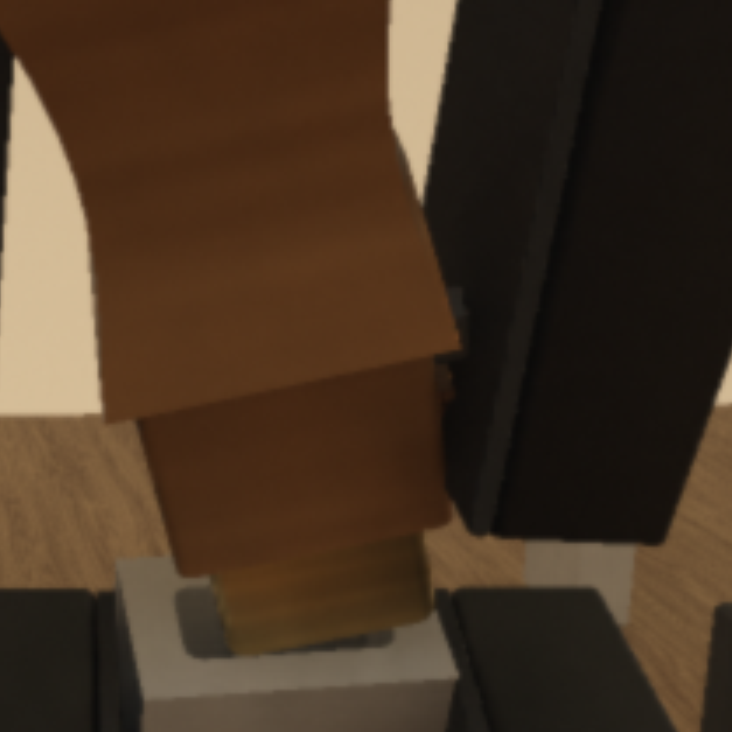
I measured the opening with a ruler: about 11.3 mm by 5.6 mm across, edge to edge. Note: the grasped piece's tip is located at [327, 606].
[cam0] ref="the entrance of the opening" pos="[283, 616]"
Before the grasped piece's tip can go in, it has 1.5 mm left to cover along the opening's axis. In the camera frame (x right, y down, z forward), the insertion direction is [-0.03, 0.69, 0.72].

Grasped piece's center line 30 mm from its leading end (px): [223, 100]
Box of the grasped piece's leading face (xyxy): [225, 554, 433, 659]
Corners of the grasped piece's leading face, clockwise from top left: [225, 593], [418, 554], [433, 620], [234, 659]
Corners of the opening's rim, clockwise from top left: [170, 588], [375, 575], [398, 646], [186, 660]
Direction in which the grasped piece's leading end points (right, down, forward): [0.22, 0.65, 0.72]
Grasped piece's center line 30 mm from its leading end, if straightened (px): [405, 74]
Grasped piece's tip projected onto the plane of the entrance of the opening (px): [324, 627]
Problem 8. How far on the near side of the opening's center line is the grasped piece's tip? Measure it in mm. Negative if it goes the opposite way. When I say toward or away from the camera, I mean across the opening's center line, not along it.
0.4
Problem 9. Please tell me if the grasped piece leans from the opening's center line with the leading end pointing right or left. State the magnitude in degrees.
Right, 14°
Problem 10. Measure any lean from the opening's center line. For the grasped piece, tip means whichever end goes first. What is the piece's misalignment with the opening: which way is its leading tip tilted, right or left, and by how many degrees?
Right, 14 degrees
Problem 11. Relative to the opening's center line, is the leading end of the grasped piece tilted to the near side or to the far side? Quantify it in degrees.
Far side, 4°
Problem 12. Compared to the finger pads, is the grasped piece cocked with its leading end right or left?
Right
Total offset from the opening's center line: 2.3 mm
